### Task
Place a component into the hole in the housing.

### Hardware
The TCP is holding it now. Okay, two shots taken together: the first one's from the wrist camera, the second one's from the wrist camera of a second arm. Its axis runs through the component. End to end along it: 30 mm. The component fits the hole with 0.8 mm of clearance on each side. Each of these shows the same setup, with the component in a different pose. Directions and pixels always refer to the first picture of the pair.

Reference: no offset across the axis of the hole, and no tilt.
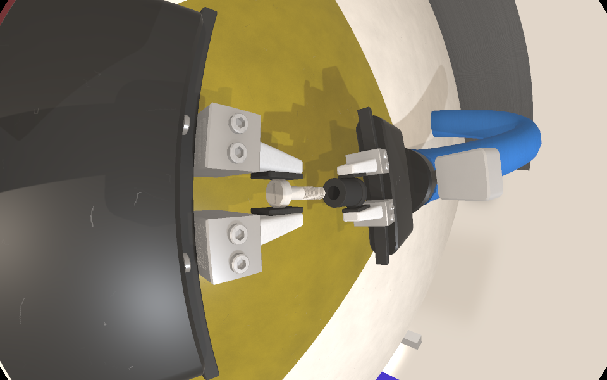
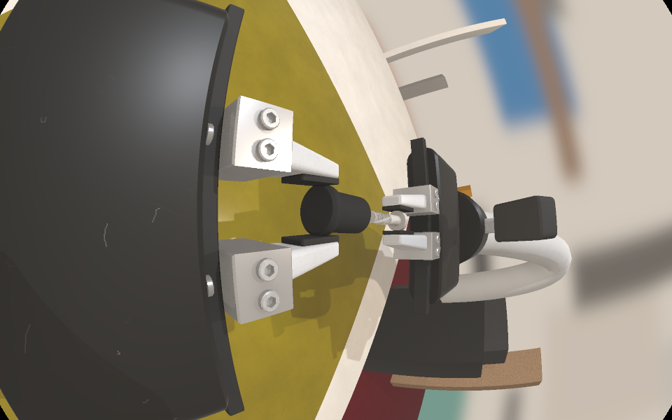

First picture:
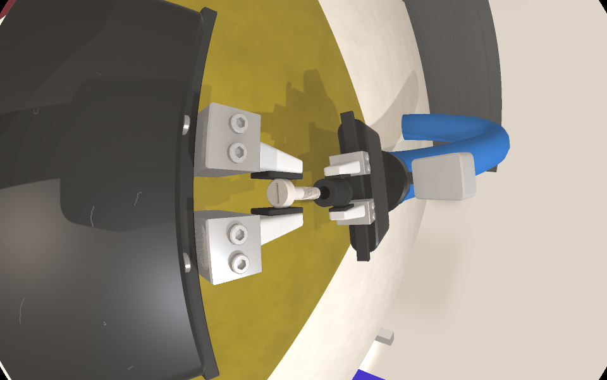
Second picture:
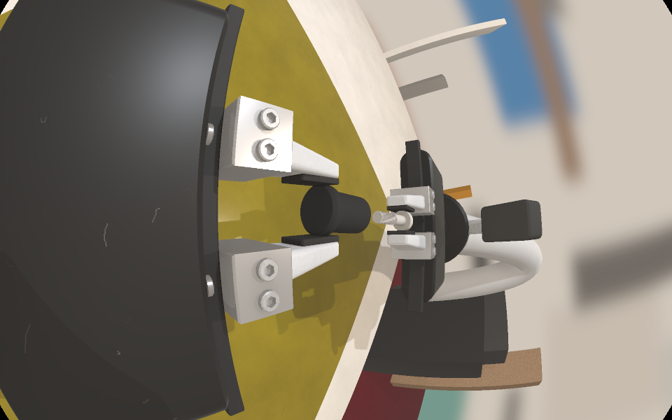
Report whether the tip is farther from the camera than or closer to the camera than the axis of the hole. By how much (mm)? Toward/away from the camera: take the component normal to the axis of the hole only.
2.2 mm closer
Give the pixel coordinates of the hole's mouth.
x=323, y=192

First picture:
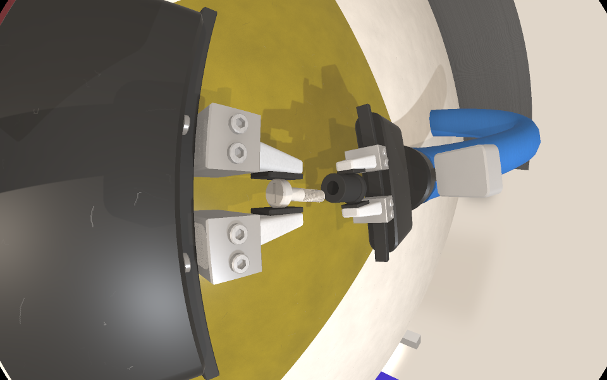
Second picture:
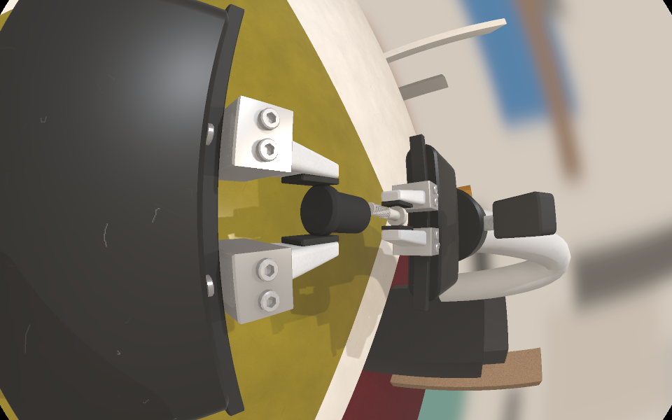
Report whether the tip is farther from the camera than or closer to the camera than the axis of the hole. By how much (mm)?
0.1 mm farther
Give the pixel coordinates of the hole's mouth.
x=332, y=188

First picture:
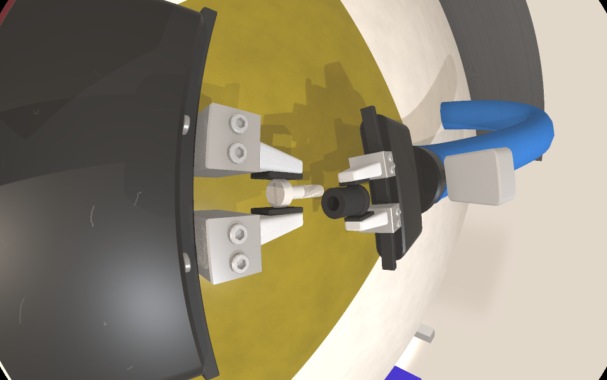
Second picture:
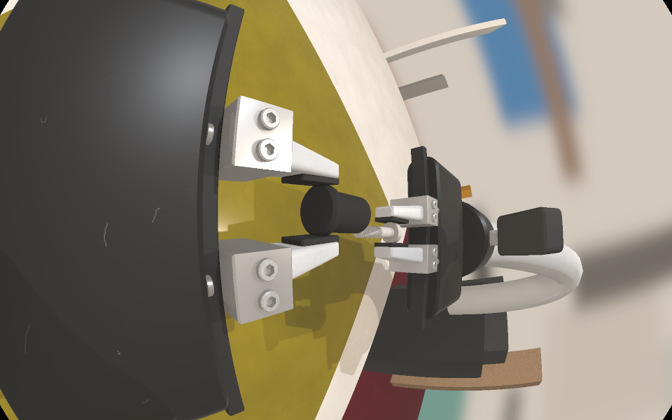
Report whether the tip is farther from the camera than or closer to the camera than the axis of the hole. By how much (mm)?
3.2 mm farther
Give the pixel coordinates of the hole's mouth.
x=332, y=203

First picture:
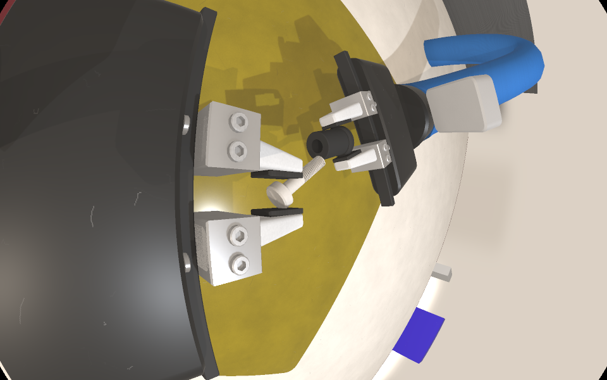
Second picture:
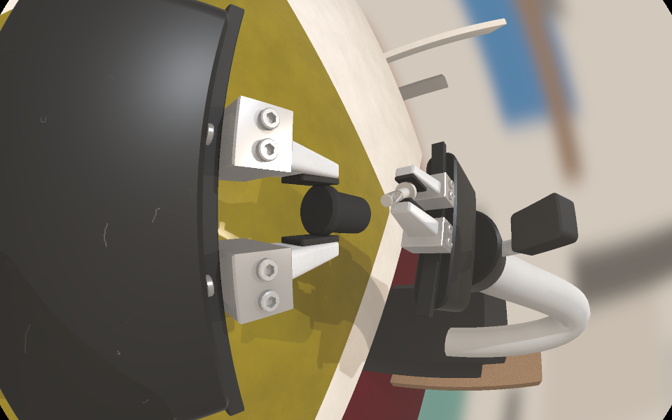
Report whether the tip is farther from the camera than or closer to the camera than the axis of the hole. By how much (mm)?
8.4 mm closer
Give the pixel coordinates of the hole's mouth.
x=317, y=146

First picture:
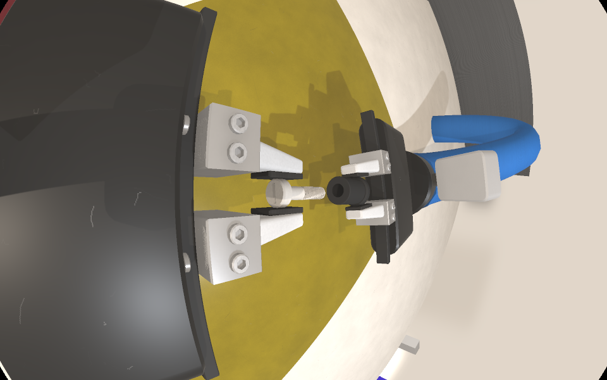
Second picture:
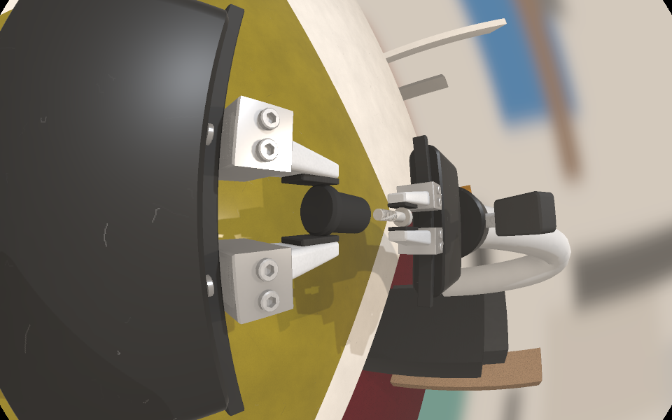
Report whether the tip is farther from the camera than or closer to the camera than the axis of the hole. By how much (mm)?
0.6 mm closer
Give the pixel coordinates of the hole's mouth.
x=337, y=190
